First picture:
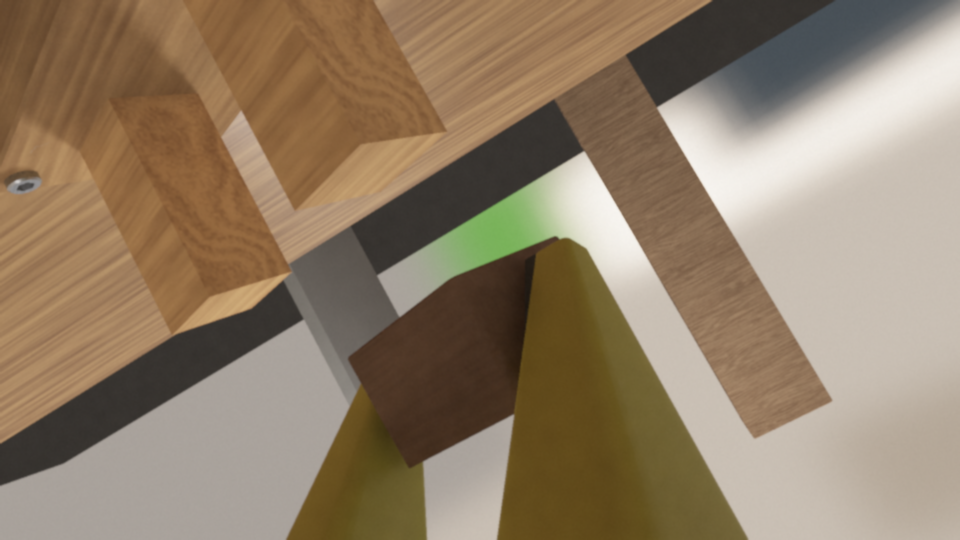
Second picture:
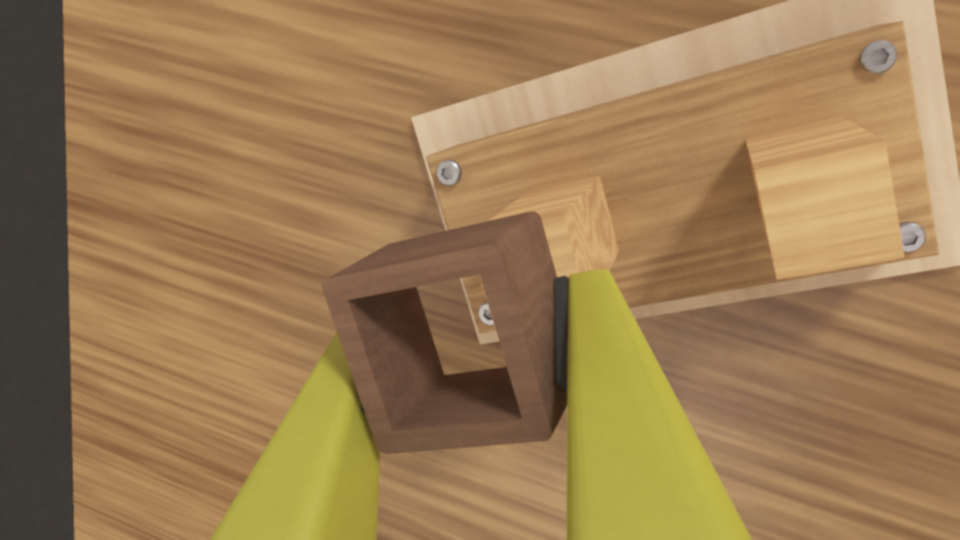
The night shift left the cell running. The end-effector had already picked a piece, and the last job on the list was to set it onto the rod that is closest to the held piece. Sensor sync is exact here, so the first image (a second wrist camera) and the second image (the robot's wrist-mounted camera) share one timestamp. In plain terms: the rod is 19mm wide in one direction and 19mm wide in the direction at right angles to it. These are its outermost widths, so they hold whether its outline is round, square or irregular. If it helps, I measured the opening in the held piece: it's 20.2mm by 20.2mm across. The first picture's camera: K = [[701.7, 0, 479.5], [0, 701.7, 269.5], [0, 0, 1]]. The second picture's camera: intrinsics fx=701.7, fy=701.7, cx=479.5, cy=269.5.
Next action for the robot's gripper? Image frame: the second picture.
Swing the piece's tail end 2° right, pivoting on its leading end. Move the piece 1 mm right and 1 mm down in the image. Then push it straight on.

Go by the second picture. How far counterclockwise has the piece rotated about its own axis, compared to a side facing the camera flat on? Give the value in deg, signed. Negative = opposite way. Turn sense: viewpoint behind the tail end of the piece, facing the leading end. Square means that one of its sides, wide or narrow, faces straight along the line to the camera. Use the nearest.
-32
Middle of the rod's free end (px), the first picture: [372, 170]
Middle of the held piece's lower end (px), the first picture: [453, 295]
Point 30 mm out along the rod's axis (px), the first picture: [464, 339]
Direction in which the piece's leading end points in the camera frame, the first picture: [-0.51, -0.85, 0.13]
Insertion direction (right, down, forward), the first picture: [-0.48, -0.87, 0.10]
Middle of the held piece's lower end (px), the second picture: [481, 309]
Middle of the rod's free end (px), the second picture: [527, 273]
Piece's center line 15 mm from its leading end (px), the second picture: [444, 346]
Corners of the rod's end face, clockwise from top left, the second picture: [467, 236], [562, 214], [588, 312], [494, 328]
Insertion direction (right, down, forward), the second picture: [0.31, -0.29, 0.91]
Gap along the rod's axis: 23 mm
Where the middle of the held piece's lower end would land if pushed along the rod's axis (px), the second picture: [519, 267]
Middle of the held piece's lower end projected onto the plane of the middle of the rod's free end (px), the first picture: [382, 165]

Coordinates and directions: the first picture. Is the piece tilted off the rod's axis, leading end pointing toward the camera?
No
